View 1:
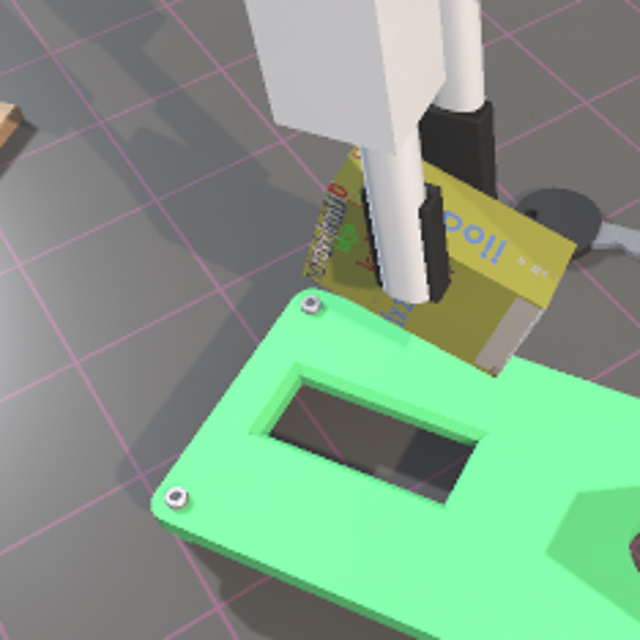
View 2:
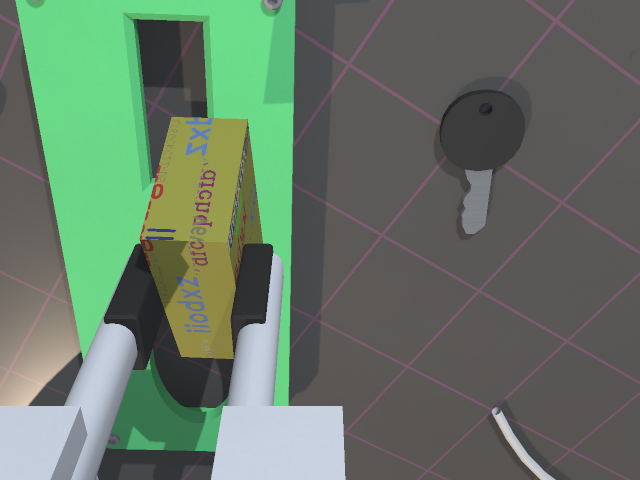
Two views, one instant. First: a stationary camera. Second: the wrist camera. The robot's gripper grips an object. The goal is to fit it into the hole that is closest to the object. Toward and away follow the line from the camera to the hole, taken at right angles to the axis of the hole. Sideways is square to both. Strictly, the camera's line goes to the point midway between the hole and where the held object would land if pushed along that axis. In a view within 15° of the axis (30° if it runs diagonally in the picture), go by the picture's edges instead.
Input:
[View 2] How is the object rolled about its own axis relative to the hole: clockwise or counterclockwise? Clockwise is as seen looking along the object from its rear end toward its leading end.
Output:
Counterclockwise

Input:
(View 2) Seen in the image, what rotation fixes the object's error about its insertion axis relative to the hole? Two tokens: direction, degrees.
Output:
clockwise 2

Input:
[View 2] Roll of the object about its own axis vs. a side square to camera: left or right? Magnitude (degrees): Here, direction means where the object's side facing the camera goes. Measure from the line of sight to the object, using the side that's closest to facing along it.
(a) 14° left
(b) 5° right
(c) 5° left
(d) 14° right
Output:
a

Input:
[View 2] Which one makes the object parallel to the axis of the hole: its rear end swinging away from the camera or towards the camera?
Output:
Towards

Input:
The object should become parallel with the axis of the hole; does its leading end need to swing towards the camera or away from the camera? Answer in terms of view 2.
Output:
Away
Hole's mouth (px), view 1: [367, 432]
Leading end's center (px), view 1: [415, 297]
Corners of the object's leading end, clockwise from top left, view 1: [337, 218], [525, 319], [496, 379], [302, 274]
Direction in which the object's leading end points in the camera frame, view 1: [-0.27, 0.43, 0.86]
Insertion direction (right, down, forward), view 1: [0.04, 0.61, 0.79]
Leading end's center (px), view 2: [222, 189]
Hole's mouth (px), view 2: [173, 110]
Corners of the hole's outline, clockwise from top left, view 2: [131, 21], [201, 23], [210, 188], [148, 186]
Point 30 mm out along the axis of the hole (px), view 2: [150, 157]
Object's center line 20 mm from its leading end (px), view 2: [210, 258]
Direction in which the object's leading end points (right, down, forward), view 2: [0.05, -0.79, 0.61]
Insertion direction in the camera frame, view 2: [0.00, -0.52, 0.85]
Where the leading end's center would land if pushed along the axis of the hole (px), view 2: [236, 135]
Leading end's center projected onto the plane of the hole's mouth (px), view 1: [428, 385]
